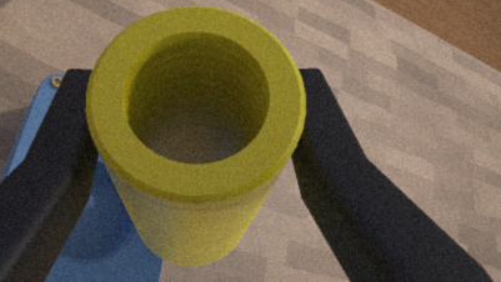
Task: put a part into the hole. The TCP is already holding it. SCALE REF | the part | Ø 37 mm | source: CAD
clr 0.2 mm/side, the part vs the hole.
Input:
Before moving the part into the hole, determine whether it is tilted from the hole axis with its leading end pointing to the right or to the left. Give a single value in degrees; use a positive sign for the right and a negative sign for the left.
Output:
26
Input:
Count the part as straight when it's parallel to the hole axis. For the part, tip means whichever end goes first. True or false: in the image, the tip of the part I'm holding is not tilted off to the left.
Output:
True
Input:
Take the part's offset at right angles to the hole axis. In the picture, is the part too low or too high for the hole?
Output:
It's too low in the picture.
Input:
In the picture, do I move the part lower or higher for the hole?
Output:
Move it higher in the picture.
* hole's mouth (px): (82, 205)
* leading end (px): (191, 213)
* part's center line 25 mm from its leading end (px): (191, 196)
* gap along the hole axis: 14.4 mm
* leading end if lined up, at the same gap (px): (95, 195)
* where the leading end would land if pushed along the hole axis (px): (172, 222)
